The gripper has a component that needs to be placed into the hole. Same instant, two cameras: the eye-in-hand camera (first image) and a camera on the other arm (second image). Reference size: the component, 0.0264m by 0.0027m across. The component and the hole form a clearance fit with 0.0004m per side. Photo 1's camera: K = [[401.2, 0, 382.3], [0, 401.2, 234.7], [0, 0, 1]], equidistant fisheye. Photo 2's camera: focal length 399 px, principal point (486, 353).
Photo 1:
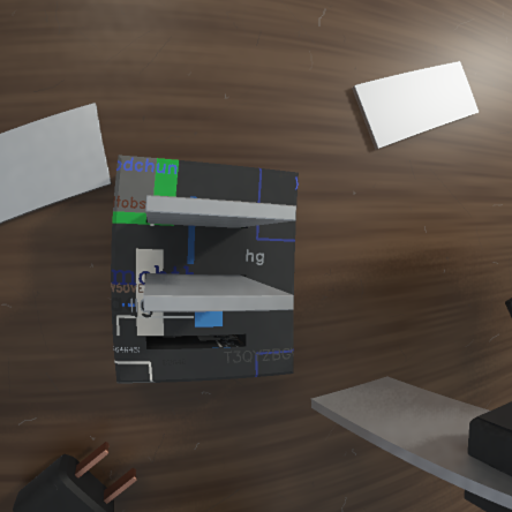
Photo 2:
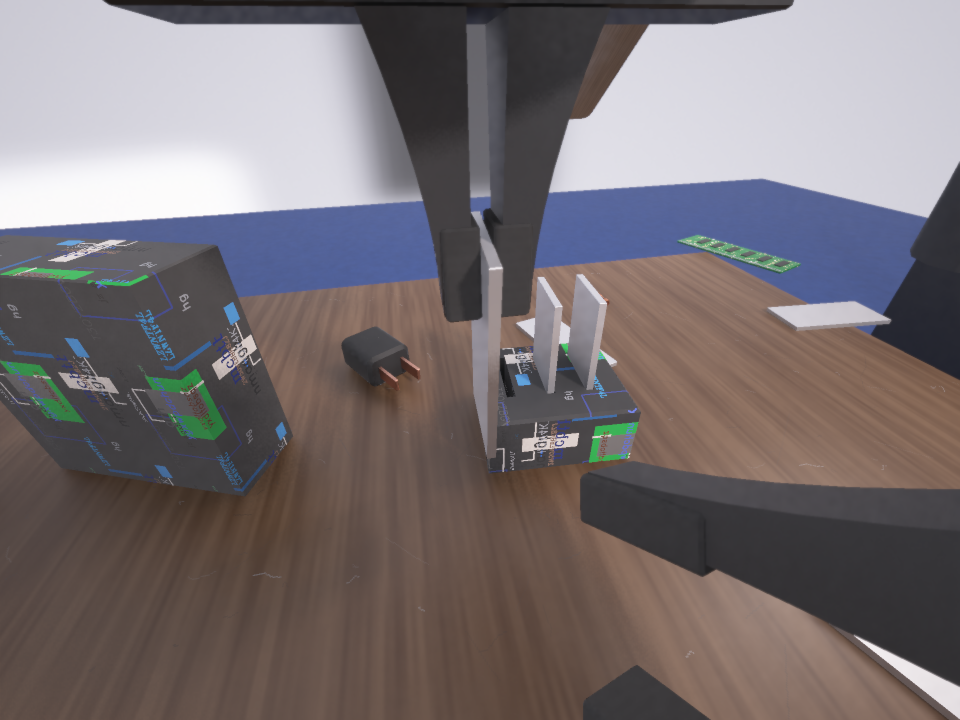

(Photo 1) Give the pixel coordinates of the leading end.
(351, 391)

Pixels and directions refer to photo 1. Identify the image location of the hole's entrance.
(197, 342)

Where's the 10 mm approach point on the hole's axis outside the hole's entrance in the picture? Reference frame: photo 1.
(202, 352)

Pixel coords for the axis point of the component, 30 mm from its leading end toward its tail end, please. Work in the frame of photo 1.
(433, 427)

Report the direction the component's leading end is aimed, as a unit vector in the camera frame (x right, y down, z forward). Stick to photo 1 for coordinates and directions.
[-0.67, 0.01, 0.75]

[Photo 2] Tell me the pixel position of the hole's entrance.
(505, 376)

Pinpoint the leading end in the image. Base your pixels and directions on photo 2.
(483, 423)

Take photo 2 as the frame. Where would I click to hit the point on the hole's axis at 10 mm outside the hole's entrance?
(505, 356)

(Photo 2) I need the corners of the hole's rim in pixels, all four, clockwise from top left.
(496, 358), (504, 357), (515, 396), (506, 397)

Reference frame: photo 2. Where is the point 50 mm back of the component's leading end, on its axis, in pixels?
(483, 290)

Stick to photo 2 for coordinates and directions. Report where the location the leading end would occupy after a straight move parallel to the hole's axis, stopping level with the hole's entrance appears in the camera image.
(484, 450)

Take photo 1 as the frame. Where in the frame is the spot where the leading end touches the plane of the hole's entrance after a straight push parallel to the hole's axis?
(331, 378)

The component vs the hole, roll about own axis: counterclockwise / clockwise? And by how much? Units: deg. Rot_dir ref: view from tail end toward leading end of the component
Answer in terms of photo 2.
Counterclockwise, 3 degrees

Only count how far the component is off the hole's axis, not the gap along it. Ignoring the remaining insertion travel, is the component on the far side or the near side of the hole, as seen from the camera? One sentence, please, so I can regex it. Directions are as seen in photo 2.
It is on the near side.

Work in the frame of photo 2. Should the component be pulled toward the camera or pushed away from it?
pushed

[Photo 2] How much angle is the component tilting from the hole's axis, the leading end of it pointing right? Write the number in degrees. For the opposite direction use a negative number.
-1

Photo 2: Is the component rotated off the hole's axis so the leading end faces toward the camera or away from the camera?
Away

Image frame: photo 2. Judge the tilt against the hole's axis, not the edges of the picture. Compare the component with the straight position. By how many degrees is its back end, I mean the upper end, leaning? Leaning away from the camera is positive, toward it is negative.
-9°
